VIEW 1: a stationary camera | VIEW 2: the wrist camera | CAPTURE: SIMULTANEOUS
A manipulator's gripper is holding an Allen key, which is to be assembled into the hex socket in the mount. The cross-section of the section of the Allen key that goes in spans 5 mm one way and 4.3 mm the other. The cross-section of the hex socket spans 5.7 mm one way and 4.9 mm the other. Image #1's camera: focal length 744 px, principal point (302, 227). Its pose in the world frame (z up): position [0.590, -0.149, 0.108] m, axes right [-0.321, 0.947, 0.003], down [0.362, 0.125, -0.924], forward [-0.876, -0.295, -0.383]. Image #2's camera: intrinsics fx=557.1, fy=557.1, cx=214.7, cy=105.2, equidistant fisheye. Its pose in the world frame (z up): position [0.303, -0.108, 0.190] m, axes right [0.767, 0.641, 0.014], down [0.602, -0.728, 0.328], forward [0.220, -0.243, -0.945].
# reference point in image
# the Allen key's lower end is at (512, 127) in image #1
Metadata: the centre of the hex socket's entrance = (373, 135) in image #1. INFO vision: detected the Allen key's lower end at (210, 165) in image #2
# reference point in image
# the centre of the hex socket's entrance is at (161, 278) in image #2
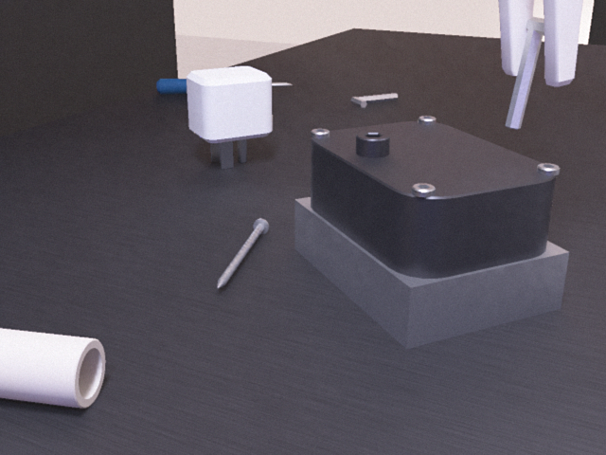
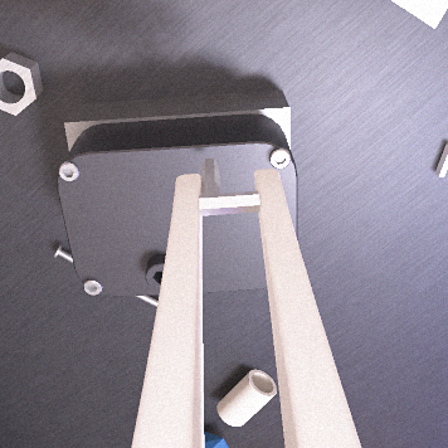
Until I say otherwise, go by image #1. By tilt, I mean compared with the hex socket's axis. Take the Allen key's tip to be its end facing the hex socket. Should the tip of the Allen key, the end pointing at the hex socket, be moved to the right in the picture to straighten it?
Yes

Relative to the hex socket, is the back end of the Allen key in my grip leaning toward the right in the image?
Yes

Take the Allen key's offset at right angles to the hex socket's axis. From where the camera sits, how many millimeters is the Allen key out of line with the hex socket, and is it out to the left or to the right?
43.9 mm, to the right

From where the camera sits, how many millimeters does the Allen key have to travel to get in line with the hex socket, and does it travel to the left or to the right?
43.9 mm, to the left

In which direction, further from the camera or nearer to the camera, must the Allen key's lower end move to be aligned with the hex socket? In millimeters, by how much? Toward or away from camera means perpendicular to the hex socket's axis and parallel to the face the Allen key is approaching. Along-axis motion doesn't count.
nearer, 8.9 mm

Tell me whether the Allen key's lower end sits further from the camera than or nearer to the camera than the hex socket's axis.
further

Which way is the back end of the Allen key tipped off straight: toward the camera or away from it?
The back end is tipped away from the camera.

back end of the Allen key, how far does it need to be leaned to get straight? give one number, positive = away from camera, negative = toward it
-5°
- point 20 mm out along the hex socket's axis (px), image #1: (375, 72)
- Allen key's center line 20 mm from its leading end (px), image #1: (527, 65)
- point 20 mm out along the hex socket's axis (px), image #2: (157, 318)
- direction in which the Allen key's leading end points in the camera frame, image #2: [-0.01, -0.18, 0.98]
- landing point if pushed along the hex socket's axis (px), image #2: (210, 161)
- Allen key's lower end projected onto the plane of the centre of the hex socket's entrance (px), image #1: (511, 135)

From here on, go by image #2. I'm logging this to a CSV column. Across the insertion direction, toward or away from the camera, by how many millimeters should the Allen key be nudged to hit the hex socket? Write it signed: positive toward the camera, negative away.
-43.0
